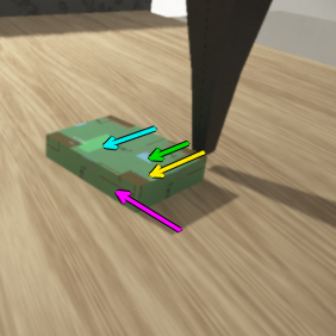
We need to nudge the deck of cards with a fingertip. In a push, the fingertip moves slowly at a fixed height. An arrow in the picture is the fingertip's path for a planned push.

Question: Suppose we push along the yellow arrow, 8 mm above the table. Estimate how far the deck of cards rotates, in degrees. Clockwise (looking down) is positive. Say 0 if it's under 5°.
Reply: 33
